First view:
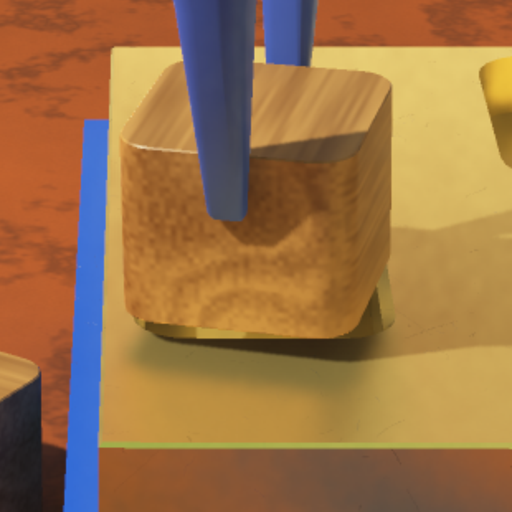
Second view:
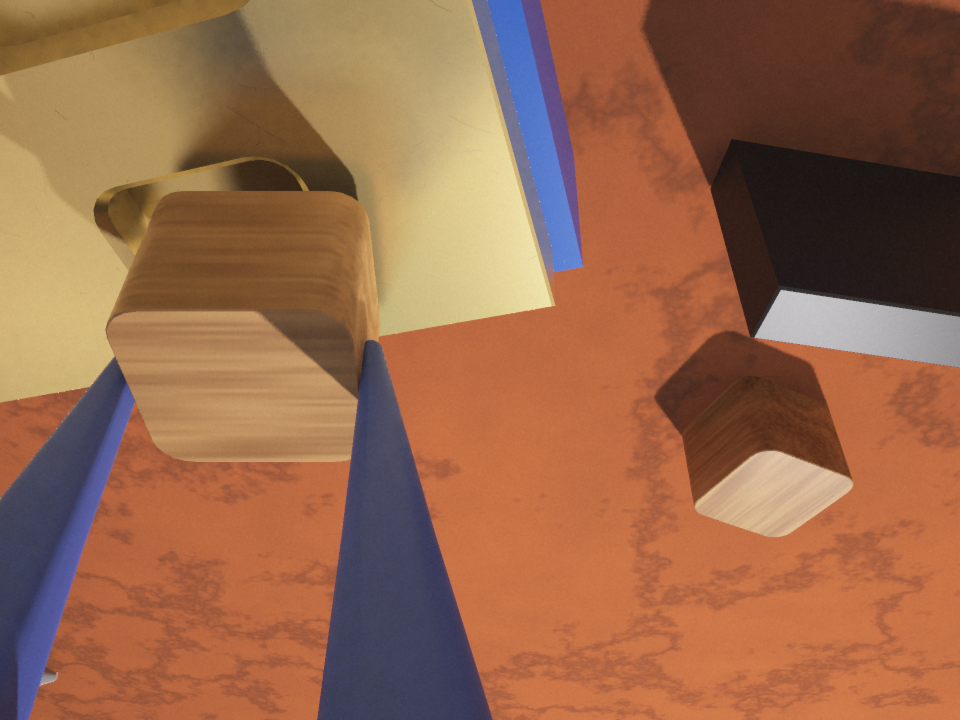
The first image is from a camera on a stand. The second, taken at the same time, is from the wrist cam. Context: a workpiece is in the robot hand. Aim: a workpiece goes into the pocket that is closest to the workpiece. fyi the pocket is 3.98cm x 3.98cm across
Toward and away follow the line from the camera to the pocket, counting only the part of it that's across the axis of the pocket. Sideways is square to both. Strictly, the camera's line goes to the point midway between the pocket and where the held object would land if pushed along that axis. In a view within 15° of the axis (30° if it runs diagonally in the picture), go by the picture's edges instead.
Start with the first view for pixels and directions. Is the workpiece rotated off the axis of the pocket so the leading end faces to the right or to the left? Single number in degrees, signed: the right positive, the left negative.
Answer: 1
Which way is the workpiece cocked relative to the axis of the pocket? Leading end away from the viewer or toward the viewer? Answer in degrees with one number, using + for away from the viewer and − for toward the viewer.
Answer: 2
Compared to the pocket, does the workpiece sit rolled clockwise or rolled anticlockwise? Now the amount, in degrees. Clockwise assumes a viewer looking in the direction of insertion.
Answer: 15° clockwise
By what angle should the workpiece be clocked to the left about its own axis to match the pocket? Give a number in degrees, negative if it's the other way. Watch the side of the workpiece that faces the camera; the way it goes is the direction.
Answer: -15
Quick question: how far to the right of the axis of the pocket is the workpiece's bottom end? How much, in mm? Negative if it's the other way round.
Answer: -0.4
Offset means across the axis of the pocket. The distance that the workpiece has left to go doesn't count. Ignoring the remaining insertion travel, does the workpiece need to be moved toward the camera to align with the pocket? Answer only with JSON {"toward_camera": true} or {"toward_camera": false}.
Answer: {"toward_camera": false}
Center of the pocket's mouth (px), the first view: x=261, y=283
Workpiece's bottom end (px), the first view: x=259, y=280
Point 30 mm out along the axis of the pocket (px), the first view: x=264, y=119
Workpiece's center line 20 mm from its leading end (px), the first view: x=258, y=170
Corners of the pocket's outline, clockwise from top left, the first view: x=145, y=237, x=371, y=238, x=386, y=333, x=144, y=332
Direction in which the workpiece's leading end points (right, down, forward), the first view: [0.03, 0.90, 0.43]
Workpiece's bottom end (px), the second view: x=274, y=273
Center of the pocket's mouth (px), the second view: x=232, y=262
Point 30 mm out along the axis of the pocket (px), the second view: x=193, y=371
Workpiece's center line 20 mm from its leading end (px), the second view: x=256, y=346
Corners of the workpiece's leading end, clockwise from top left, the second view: x=146, y=189, x=365, y=189, x=382, y=343, x=197, y=343
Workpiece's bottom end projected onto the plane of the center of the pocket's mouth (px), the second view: x=279, y=256
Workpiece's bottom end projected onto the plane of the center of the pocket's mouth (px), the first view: x=258, y=308
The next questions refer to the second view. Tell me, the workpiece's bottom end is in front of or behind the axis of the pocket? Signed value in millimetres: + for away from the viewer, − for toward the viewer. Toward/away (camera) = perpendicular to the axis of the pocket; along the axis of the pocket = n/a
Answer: -5.7
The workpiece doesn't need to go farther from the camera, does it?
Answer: Yes, it does.
